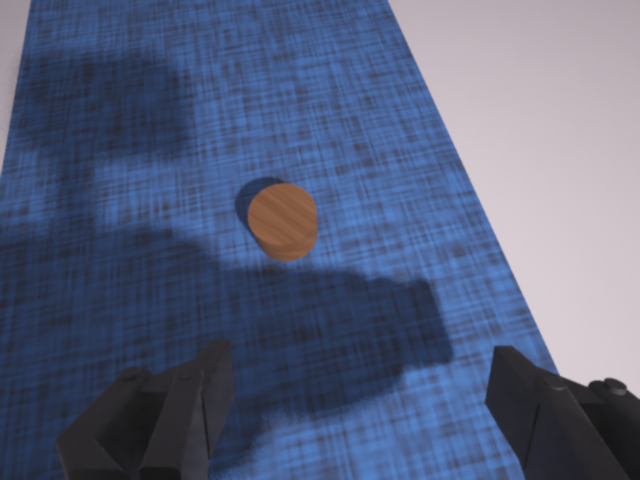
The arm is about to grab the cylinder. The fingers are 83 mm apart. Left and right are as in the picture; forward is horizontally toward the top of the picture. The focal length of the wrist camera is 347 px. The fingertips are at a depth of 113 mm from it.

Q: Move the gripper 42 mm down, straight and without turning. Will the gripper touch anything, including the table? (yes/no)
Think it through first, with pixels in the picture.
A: Path of the gripper's tip: [359, 372] to [351, 376]
Height above the table: 41 mm to -1 mm
After 34 mm, a finger hits the table at [253, 395].
Answer: yes

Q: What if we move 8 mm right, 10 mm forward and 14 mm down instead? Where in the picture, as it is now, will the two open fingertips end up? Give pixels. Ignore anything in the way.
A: [266, 342] and [489, 347]

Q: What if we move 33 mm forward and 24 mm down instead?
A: [254, 290] and [450, 294]

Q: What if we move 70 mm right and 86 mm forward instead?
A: [418, 150] and [620, 151]

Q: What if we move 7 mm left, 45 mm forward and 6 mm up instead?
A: [221, 235] and [452, 238]
